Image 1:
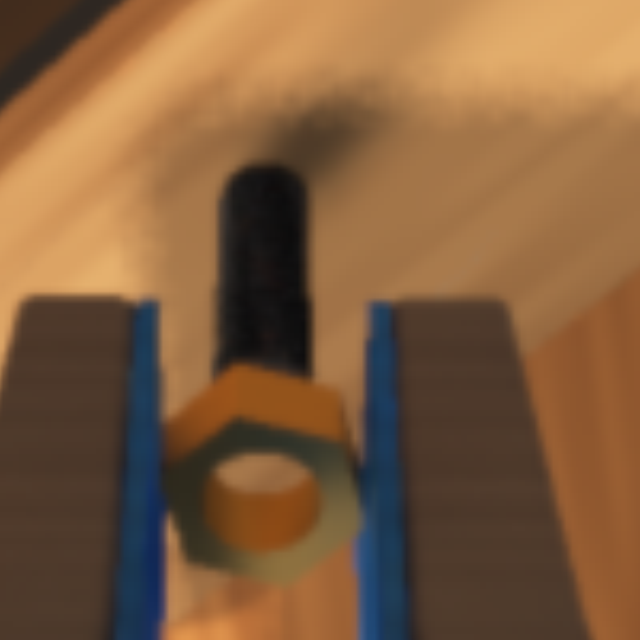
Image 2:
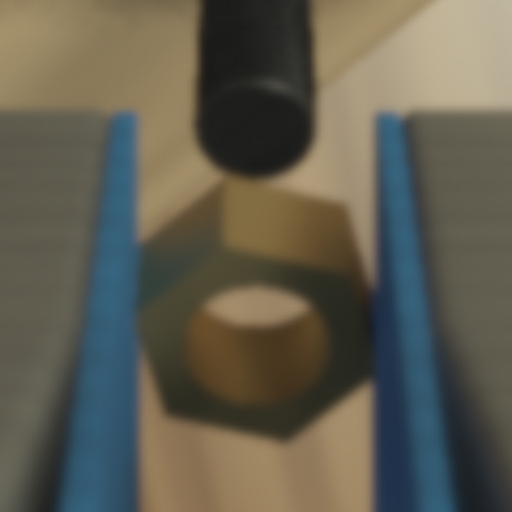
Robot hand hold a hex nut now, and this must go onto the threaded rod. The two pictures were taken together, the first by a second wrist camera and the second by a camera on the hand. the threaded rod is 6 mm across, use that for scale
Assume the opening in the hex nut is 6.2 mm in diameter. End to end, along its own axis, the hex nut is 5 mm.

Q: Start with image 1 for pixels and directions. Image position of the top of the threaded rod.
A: (263, 398)
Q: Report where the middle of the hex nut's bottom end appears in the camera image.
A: (262, 445)
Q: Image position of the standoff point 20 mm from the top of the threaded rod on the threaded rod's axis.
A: (261, 627)
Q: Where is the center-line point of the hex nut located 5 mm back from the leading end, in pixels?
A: (261, 502)
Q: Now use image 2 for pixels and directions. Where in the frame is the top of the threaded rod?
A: (255, 133)
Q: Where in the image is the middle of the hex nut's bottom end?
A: (256, 269)
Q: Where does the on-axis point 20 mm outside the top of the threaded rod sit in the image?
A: (255, 435)
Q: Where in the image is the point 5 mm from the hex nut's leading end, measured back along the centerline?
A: (256, 345)
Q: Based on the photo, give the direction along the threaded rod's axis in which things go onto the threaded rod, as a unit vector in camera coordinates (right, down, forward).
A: [0.00, -0.41, 0.91]
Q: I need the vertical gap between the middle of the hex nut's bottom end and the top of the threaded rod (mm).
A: 7
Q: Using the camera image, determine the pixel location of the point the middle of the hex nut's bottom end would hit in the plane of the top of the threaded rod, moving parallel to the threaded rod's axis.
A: (256, 167)
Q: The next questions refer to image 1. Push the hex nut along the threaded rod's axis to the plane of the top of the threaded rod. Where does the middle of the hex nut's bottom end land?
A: (262, 369)
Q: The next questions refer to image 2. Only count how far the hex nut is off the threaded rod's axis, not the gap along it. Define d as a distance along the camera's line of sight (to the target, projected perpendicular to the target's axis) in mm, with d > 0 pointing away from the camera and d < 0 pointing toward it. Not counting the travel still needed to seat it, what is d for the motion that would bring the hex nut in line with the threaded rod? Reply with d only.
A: -2
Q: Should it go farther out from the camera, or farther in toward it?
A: Farther in toward the camera, 2 mm.
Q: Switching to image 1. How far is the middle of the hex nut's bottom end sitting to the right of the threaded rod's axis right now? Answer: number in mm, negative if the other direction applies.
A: 0
